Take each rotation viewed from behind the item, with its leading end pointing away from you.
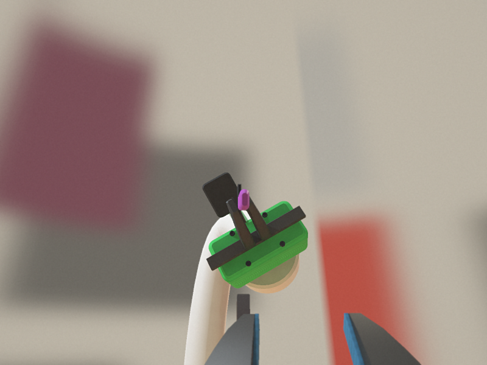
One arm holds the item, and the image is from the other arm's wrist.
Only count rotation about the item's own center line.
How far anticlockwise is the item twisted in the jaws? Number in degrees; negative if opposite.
+29.6
